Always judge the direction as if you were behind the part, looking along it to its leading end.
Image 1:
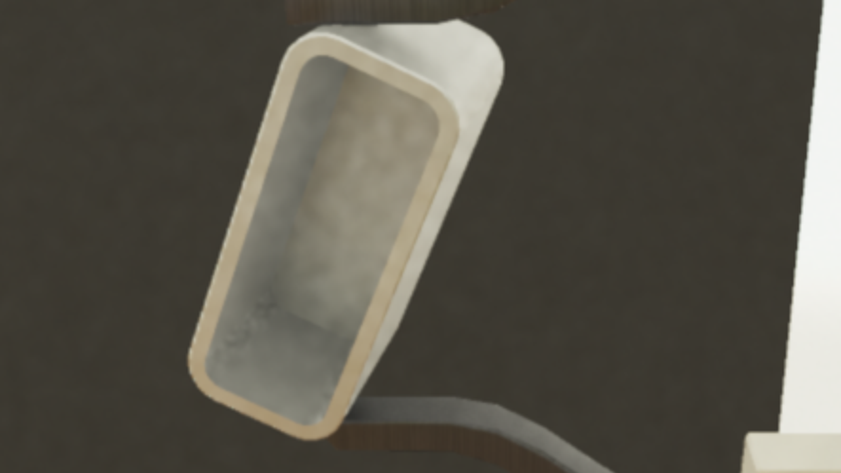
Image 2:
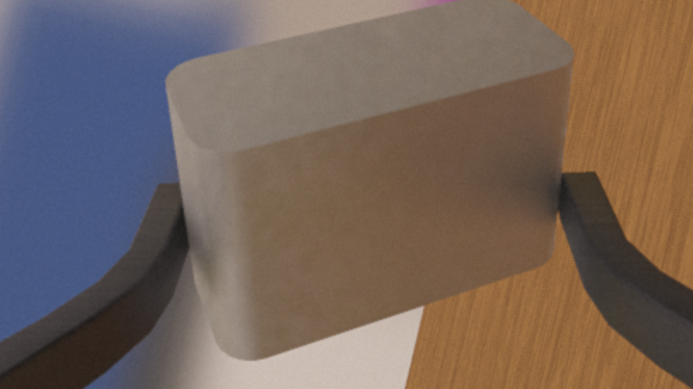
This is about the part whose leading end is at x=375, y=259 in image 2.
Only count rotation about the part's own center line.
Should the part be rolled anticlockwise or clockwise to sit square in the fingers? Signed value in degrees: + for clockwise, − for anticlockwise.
24
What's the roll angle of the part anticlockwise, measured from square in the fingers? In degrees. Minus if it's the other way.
24
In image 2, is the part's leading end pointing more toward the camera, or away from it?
away
